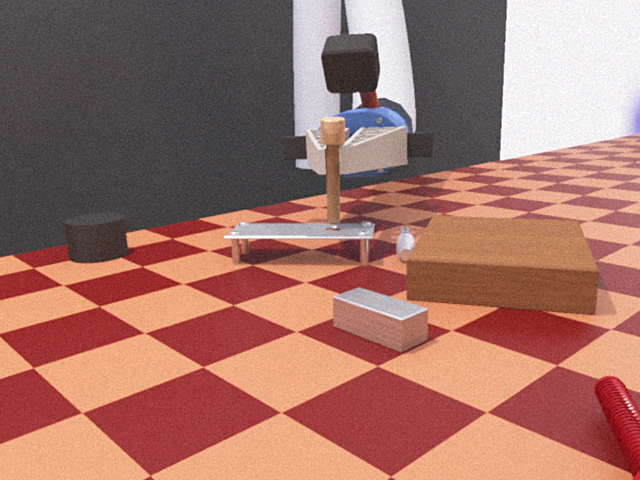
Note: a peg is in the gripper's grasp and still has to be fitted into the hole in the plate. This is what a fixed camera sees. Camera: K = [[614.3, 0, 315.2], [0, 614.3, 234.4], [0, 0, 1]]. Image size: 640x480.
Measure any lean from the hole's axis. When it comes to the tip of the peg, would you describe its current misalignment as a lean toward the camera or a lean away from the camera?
Away
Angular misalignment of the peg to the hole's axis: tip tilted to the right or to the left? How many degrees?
0°
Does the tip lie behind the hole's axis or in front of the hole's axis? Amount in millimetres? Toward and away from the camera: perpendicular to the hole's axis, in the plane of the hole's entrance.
Can't tell exactly from this view: somewhere between 10.0 mm in front and 2.0 mm behind. I'd look again from closer, or from another side.
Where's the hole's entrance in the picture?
(333, 228)
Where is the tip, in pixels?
(333, 223)
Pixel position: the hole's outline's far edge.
(333, 226)
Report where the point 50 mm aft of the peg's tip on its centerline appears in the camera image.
(332, 145)
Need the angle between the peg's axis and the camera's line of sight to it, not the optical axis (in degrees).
71°
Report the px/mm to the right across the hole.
1.6
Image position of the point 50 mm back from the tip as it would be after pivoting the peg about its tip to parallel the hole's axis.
(332, 144)
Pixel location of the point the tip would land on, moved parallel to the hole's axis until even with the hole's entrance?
(333, 228)
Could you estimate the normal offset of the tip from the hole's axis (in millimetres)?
0.2 mm
